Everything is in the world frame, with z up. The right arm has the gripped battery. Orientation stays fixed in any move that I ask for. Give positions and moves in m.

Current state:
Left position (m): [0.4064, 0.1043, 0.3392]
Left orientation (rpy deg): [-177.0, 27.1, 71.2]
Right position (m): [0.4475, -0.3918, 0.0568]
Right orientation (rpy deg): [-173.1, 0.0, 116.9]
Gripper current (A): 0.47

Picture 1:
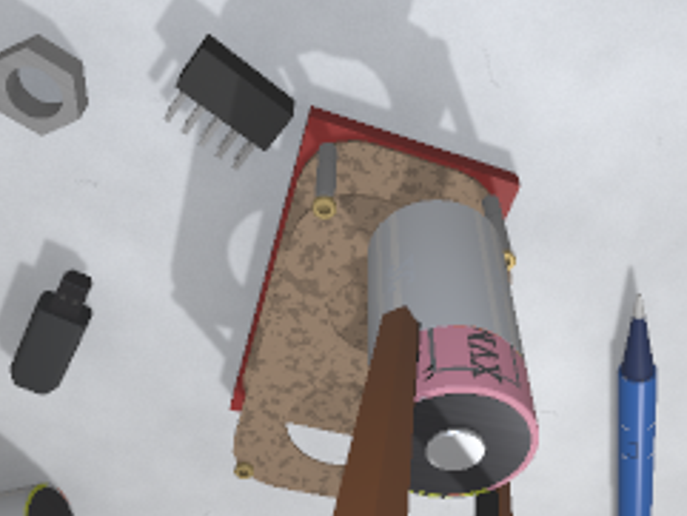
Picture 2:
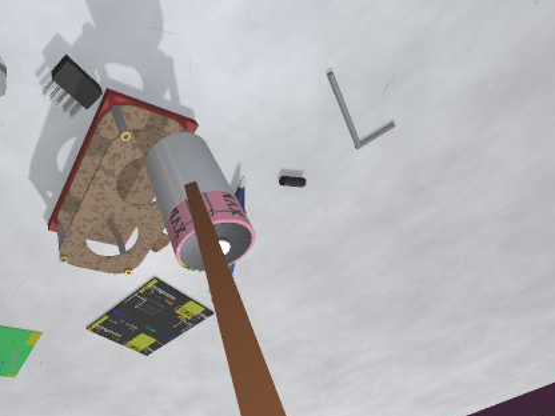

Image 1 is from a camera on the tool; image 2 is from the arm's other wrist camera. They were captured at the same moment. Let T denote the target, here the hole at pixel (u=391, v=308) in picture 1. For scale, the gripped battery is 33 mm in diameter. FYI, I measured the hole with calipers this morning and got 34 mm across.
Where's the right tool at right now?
[0.4475, -0.3918, 0.0568]

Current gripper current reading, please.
0.47 A

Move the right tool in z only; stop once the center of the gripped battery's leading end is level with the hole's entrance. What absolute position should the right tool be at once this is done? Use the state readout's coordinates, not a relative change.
[0.4475, -0.3918, 0.0468]
